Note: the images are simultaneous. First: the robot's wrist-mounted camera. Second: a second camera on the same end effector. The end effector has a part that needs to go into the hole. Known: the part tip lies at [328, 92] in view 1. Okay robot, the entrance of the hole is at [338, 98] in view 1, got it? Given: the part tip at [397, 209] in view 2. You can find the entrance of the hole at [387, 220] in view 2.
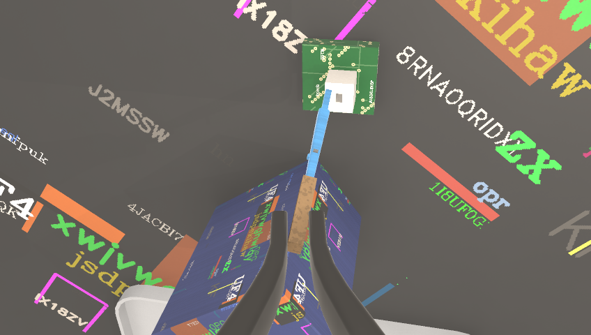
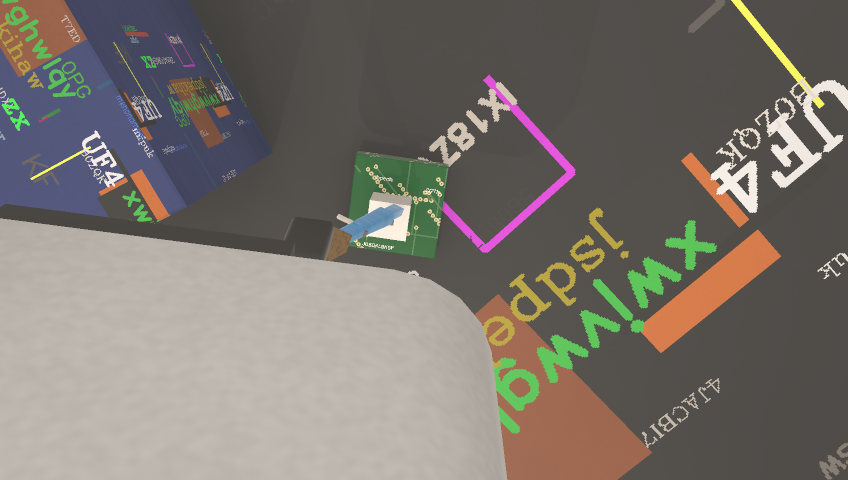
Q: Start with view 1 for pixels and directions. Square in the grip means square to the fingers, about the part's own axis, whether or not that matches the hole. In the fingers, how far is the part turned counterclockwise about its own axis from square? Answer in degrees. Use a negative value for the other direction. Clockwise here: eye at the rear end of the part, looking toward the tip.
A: -10
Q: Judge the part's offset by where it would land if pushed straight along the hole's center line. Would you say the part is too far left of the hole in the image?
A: Yes
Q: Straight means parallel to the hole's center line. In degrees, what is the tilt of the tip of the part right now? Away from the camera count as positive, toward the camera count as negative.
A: -15°
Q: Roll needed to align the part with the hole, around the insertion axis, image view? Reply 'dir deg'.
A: ccw 13
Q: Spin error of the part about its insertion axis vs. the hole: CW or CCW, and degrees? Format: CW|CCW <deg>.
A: CW 13
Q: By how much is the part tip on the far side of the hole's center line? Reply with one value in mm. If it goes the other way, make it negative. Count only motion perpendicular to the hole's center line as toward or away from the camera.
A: -1.7
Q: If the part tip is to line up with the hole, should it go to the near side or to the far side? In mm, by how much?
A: 1.7 mm to the far side
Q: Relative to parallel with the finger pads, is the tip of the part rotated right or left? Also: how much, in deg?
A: 11° right
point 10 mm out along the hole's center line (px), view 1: [336, 108]
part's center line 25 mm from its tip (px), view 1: [318, 135]
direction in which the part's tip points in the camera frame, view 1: [0.18, -0.75, 0.63]
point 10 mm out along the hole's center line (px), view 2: [385, 228]
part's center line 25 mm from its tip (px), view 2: [370, 223]
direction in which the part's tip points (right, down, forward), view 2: [0.29, -0.20, 0.94]
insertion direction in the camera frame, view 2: [0.02, -0.26, 0.97]
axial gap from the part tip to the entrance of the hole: 1.3 mm
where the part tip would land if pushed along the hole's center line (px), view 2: [398, 208]
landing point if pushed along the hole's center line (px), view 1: [328, 91]
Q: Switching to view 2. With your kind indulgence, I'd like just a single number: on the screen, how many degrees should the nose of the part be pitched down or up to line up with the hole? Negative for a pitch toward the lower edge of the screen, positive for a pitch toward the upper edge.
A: +3°
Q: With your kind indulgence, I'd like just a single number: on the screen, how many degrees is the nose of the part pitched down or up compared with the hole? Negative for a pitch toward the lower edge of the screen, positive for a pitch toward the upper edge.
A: -3°
